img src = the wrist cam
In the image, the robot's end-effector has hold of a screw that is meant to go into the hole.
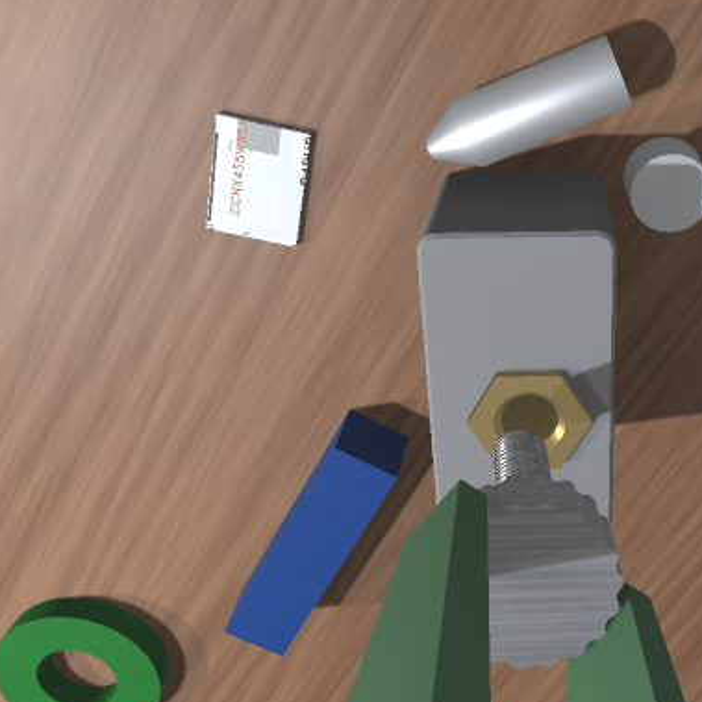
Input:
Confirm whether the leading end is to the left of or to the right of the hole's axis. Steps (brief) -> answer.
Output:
Leading end at (519, 454), hole at (529, 423)
Gap along the axis ≈ 15.8 mm
Pushed straight in, it lands at (521, 413)
Its miss has a component of 8.5 px to the left
Scale that way ≈ 4.34 px/mm
Offset = 8.5 / 4.34 = 2.0 mm
So: Left
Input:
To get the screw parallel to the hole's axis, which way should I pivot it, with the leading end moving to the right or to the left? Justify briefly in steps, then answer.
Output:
Leading end at (519, 454)
30 mm back along its center line: (526, 526)
If it were straight, that would be at (514, 554)
The difference has a component of 10.7 px to the right
At about 5.59 px/mm, that's 10.7 / 5.59 = 1.9 mm
Its back end leans asin(1.9 / 30) = 4° that way, so its leading end points to the left
So: Right
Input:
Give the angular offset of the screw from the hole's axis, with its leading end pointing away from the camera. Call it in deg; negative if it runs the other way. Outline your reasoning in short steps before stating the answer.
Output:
Leading end at (519, 454)
30 mm back along its center line: (526, 526)
If it were straight, that would be at (514, 554)
The difference has a component of 25.8 px nearer to the camera
At about 4.45 px/mm, that's 25.8 / 4.45 = 5.8 mm
Its back end leans asin(5.8 / 30) = 11° that way, so its leading end points further from the camera
So: +11
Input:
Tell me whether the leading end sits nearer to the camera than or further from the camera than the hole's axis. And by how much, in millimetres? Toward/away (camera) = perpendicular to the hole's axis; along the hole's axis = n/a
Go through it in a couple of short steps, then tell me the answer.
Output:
Leading end at (519, 454), hole at (529, 423)
Gap along the axis ≈ 15.8 mm
Pushed straight in, it lands at (521, 413)
Its miss has a component of 10.1 px nearer to the camera
Scale that way ≈ 3.69 px/mm
Offset = 10.1 / 3.69 = 2.7 mm
So: Nearer, 2.7 mm
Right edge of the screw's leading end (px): (546, 454)
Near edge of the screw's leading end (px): (520, 428)
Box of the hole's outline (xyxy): [500, 398, 558, 447]
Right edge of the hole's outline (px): (558, 424)
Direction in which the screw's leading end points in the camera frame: [-0.07, -0.19, 0.98]
